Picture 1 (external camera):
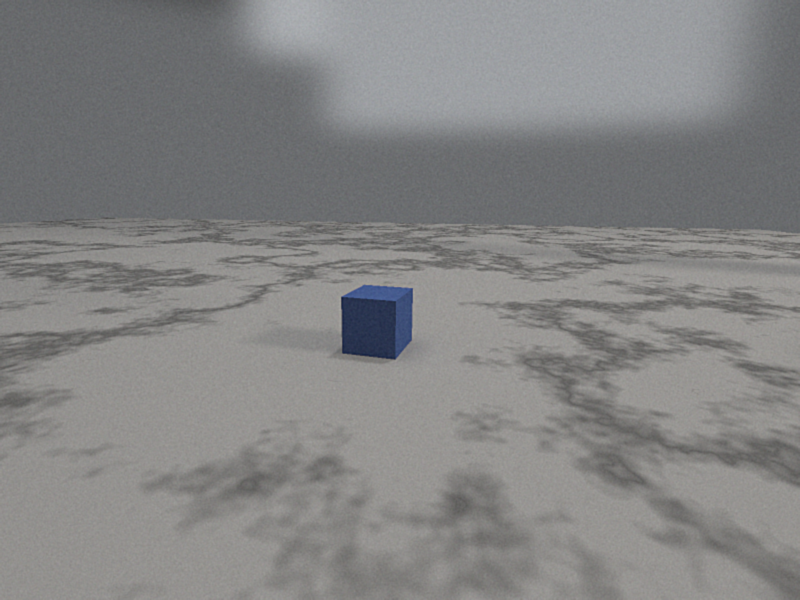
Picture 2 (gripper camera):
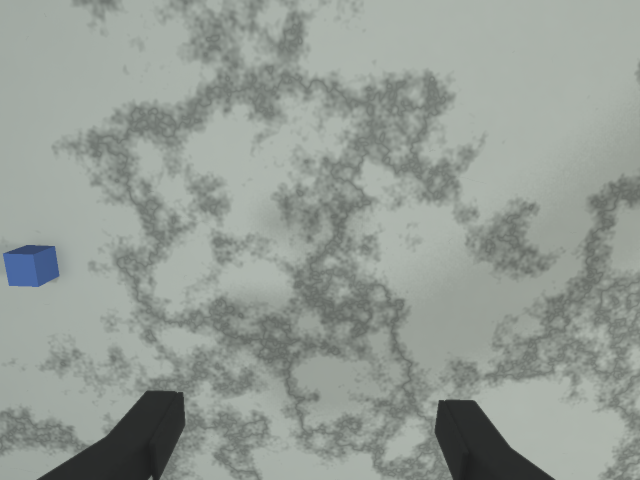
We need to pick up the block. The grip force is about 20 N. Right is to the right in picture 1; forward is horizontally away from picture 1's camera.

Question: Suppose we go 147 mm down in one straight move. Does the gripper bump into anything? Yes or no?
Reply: No
